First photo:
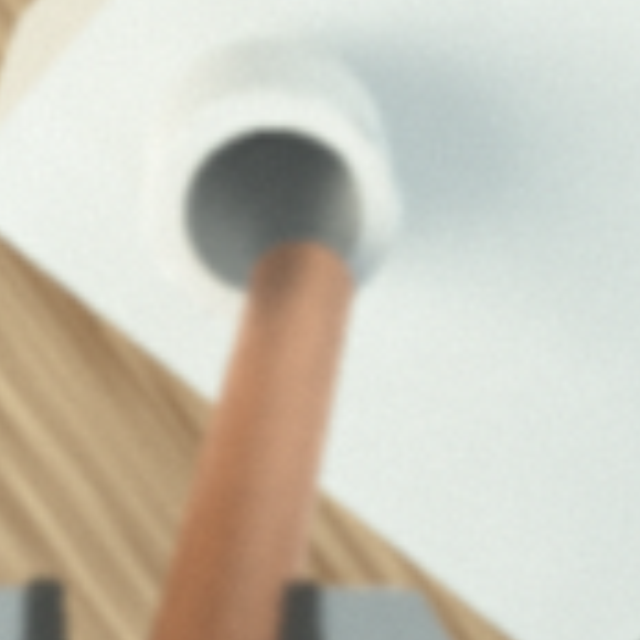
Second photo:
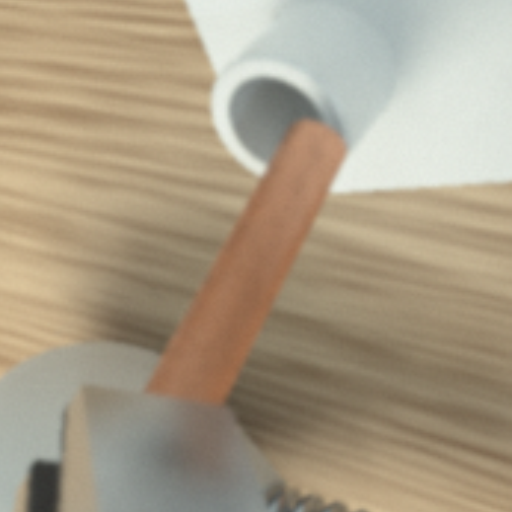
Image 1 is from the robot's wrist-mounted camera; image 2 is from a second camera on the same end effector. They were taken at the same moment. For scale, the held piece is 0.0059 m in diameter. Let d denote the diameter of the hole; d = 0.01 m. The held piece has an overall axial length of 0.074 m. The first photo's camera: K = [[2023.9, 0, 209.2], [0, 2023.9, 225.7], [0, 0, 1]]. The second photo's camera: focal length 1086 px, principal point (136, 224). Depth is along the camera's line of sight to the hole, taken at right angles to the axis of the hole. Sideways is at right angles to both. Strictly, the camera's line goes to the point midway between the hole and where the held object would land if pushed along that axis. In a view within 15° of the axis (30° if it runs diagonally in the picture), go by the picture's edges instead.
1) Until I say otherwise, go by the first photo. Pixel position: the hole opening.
(273, 213)
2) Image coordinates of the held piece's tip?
(302, 288)
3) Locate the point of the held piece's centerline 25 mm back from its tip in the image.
(236, 567)
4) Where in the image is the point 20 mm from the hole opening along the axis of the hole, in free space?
(292, 357)
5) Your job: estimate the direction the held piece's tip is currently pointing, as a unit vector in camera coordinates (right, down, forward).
[0.16, -0.47, 0.87]
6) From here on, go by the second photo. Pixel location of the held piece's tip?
(316, 144)
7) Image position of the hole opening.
(276, 124)
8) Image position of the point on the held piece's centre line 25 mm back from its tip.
(198, 368)
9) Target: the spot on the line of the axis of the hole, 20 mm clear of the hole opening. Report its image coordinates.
(163, 250)
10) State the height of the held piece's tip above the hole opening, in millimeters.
0.8 mm
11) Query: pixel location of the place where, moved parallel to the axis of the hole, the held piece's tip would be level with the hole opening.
(320, 139)
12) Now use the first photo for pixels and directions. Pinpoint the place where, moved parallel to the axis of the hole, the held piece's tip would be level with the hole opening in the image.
(301, 283)
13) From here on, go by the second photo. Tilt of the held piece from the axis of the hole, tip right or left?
left
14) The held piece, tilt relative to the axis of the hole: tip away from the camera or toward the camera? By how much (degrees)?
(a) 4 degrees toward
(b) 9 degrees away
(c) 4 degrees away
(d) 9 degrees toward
d
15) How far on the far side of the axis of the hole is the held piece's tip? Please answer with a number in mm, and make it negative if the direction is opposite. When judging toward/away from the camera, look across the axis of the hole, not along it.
-2.0
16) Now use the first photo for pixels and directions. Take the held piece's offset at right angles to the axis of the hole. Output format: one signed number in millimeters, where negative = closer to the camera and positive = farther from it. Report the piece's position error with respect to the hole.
4.3
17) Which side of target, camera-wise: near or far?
Far.
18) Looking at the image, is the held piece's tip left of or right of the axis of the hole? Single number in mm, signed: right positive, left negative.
1.0
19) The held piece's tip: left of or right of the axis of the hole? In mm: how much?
right, 1.0 mm
